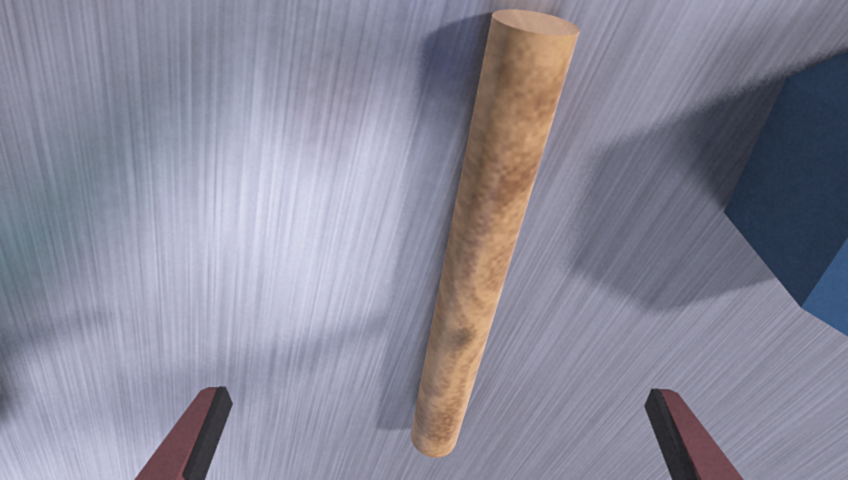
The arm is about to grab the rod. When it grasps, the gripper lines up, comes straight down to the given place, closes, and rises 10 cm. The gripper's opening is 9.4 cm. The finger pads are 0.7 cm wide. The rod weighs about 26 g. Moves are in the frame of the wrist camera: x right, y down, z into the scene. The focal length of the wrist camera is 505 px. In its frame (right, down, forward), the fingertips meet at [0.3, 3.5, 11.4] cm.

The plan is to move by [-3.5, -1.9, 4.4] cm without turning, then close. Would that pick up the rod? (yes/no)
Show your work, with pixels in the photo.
Open fingertips: [173, 291] and [471, 291]
Their height above the table: 0.8 cm
Way in: a finger hits the rod at [475, 309].
Answer: no
